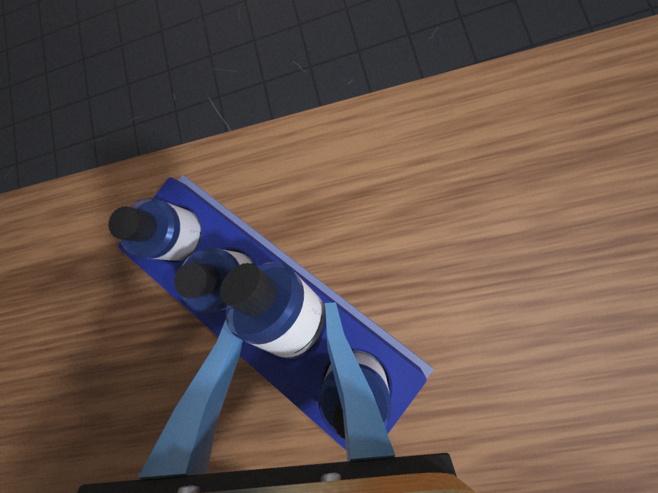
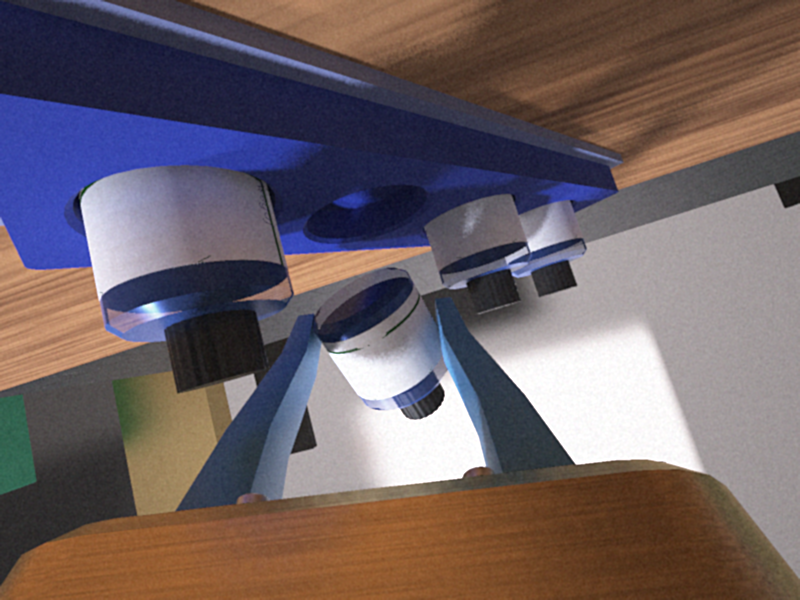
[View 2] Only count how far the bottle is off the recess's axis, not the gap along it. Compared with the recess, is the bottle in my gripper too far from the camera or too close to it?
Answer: It's too far from the camera.

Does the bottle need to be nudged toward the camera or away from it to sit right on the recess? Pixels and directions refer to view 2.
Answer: Toward it

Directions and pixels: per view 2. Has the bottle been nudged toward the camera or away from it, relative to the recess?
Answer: Away from it

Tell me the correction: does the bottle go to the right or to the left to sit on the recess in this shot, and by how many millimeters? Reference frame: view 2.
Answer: To the right, 9.6 millimeters

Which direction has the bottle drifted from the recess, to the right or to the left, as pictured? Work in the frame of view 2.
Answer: It has drifted to the left.

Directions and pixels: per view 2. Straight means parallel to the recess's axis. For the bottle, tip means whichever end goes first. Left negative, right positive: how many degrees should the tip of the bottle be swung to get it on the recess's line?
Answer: 14.3°

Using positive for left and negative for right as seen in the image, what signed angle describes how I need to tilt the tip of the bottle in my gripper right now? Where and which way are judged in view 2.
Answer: -14.3°

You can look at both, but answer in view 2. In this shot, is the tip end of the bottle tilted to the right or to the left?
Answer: It's tilted to the left.

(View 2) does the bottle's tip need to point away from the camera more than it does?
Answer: yes

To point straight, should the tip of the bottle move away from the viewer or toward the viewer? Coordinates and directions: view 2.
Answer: away
